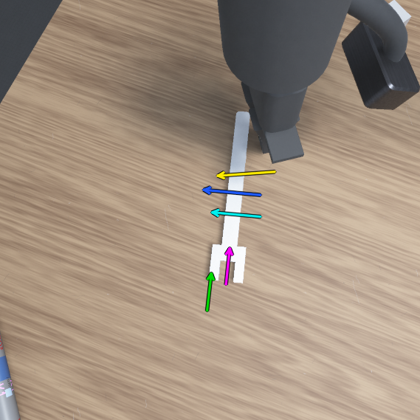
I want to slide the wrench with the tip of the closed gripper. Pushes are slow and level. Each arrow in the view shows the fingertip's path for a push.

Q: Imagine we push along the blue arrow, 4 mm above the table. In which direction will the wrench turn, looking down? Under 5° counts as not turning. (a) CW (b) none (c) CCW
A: c
